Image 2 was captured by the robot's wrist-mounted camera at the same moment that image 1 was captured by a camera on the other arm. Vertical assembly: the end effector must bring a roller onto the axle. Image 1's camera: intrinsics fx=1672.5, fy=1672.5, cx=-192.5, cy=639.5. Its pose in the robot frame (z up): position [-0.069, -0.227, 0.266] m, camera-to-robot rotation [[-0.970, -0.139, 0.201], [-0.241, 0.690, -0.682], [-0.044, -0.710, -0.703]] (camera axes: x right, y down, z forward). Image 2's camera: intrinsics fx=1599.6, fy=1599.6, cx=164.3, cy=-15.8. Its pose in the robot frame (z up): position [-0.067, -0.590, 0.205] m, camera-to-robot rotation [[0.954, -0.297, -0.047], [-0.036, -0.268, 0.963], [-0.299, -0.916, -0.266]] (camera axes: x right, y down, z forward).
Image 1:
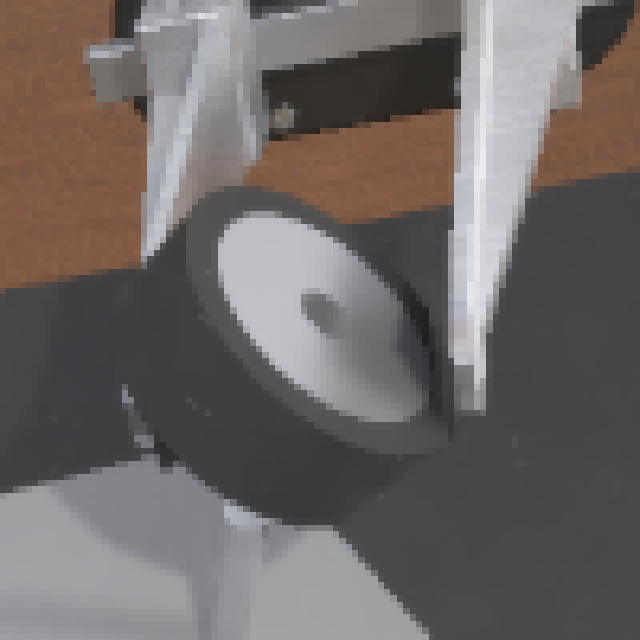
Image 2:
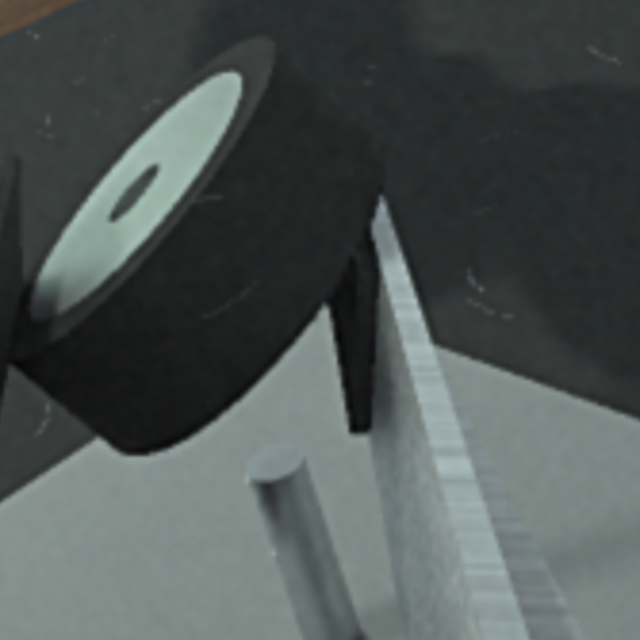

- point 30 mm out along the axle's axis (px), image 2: (198, 235)
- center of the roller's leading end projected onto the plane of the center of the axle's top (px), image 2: (301, 450)
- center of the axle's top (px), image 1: (246, 513)
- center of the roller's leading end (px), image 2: (248, 290)
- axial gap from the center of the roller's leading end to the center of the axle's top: 22 mm
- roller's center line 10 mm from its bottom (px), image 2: (183, 234)
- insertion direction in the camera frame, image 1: [0.04, 0.71, 0.70]
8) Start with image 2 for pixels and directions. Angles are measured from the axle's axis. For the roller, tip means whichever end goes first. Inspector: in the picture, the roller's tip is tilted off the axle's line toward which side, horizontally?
Right
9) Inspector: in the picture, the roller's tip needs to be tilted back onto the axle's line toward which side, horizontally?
Left
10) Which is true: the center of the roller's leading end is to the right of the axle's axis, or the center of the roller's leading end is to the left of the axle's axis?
right
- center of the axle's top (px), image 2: (274, 461)
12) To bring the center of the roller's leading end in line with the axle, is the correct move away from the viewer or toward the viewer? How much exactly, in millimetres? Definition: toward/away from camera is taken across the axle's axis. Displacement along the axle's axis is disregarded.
0 mm
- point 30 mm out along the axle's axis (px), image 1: (277, 345)
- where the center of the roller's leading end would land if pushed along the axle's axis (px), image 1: (223, 513)
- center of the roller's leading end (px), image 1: (243, 395)
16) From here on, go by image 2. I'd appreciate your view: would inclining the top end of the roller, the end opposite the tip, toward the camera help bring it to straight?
Yes
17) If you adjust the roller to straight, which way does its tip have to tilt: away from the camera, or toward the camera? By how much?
Away from the camera, 6 degrees
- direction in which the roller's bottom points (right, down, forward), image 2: [0.74, 0.65, 0.15]
